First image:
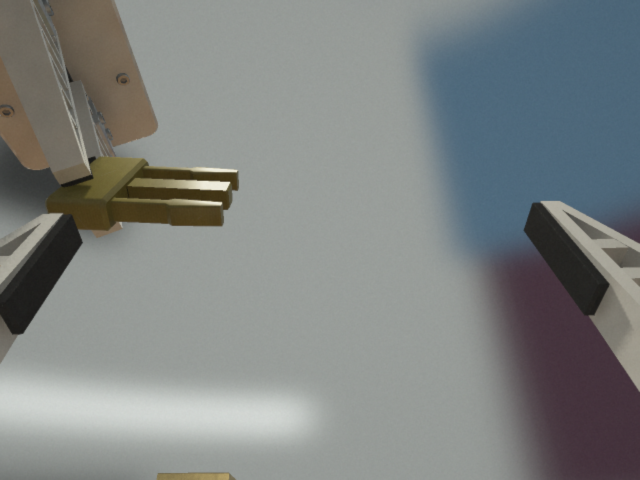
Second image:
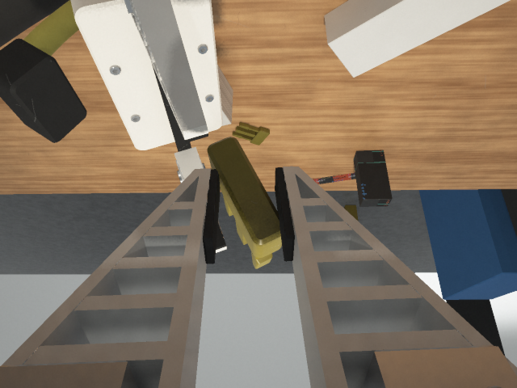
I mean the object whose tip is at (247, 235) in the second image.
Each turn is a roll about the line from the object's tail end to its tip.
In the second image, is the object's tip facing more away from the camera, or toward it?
away

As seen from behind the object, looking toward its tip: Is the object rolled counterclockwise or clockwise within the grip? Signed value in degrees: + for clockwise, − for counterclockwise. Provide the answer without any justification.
-24

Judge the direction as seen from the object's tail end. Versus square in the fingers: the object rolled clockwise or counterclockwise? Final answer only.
counterclockwise

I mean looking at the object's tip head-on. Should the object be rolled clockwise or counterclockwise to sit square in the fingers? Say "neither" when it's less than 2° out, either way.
counterclockwise
